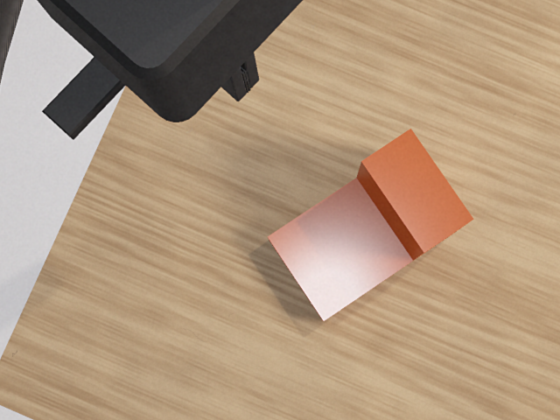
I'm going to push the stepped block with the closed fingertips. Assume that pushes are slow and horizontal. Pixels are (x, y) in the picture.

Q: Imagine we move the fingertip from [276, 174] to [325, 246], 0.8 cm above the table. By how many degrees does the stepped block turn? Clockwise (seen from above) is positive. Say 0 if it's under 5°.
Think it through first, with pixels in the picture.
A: In the picture, it goes mostly down.
The center of mass is at [386, 217]. Projected to the push's height, it's at [383, 220].
The push's line passes left of the center of mass.
Pushing down, left of the center of mass, turns it counterclockwise.
Answer: -28
